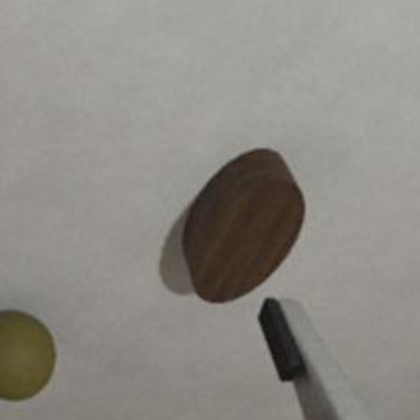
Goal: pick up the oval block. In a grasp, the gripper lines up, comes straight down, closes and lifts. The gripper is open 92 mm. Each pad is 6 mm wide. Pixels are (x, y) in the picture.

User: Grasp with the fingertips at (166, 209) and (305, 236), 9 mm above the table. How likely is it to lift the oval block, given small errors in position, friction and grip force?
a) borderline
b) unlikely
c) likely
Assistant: c
